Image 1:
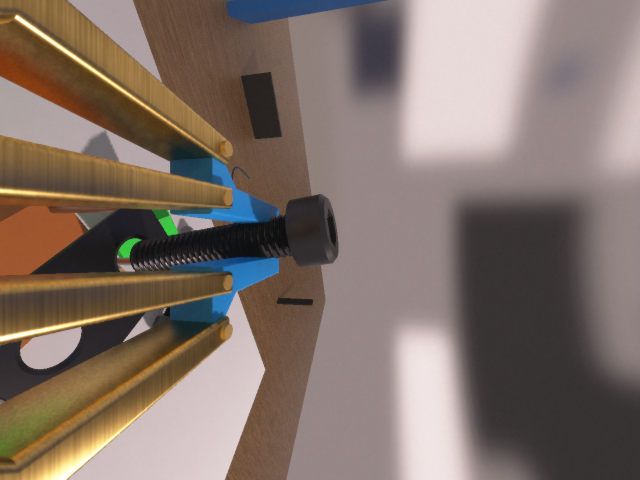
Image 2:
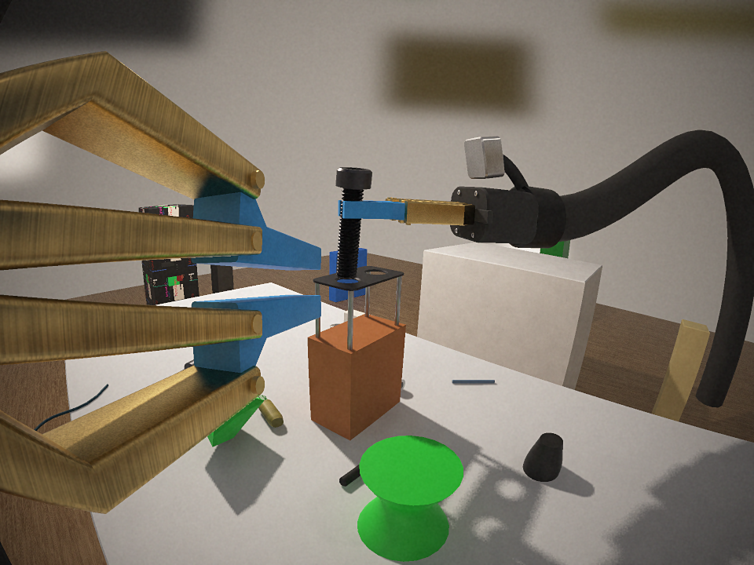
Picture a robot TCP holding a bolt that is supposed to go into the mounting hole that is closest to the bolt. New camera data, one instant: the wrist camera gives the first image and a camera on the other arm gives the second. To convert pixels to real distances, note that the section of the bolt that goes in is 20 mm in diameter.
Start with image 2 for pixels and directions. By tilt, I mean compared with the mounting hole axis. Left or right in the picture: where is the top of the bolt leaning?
Right

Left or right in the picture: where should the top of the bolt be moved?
Left

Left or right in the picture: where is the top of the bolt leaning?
Right

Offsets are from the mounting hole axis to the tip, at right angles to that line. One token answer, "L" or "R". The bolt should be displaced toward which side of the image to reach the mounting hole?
R

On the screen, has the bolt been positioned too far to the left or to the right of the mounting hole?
It has been positioned too far to the left.

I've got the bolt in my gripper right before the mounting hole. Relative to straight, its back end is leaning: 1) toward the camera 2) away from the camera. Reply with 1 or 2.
1

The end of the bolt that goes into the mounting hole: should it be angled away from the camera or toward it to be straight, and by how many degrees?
Toward the camera, 8°

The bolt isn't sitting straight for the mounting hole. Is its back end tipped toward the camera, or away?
Toward
